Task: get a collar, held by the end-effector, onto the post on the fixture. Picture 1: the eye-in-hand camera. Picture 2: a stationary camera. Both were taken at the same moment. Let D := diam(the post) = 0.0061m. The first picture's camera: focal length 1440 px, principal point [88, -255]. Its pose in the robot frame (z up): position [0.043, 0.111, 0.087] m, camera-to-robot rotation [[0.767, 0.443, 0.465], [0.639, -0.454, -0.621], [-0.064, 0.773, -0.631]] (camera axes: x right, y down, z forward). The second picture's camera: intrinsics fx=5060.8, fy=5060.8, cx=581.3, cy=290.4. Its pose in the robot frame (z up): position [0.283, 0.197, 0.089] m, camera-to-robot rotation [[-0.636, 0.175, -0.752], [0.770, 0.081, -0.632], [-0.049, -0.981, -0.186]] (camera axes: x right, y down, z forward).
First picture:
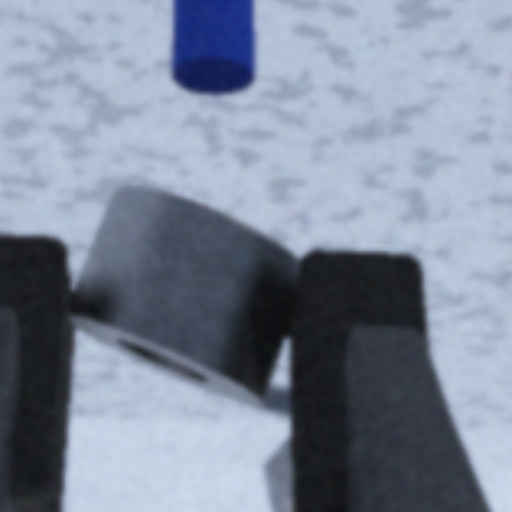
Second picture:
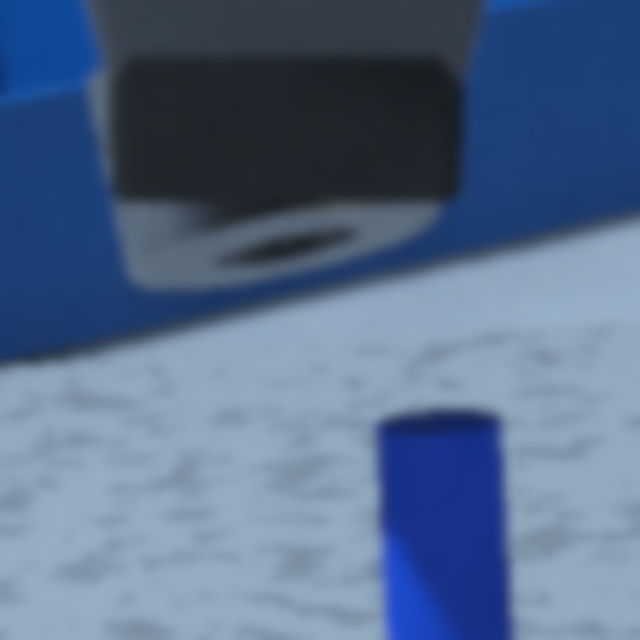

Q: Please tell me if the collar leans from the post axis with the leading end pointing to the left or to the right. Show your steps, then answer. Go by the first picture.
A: Leading end at [209, 228]
10 mm back along its center line: [159, 367]
If it were straight, that would be at [208, 373]
The difference has a component of 48.9 px to the left
At about 14.64 px/mm, that's 48.9 / 14.64 = 3.3 mm
Its tail end leans asin(3.3 / 10) = 19° that way, so its leading end points to the right
So: right
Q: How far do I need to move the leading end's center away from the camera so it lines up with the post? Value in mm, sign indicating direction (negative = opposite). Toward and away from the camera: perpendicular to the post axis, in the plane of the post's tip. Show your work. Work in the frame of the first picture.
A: The first picture: leading end at [209, 228], post at [213, 76]
The second picture: leading end at [286, 248], post at [438, 421]
Let g be the gap along the axis, d the offset away from the first picture's camera, and s the offset to the right in the first picture
s ≈ -0.1 mm
In the first picture it looks 10.7 mm out along the axis: 0.9 g + 0.45 d = 10.7
In the second picture it looks -6.6 mm across the axis (right is positive): -1.0 d + 0.03 s = -6.6
Solving: g = 8.6 mm, d = 6.6 mm
So: -6.6
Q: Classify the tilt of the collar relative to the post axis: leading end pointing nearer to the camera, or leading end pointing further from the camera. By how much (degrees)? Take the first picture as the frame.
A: nearer, 9°
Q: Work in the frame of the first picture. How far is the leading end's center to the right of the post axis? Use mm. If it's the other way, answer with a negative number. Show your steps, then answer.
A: Leading end at [209, 228], post at [213, 76]
Gap along the axis ≈ 8.7 mm
Pushed straight on, it lands at [210, 116]
Its miss has a component of 1.9 px to the left
Scale that way ≈ 13.53 px/mm
Offset = 1.9 / 13.53 = 0.1 mm
So: -0.1
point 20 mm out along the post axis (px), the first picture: [210, 365]
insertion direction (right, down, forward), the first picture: [0.06, -0.77, 0.63]
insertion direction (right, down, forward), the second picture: [0.05, 0.98, 0.19]
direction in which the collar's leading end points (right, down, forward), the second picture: [0.22, 0.96, -0.15]
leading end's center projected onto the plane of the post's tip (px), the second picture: [297, 429]
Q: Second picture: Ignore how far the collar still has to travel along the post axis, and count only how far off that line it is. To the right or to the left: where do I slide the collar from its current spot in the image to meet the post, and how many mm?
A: To the right, 6.6 mm
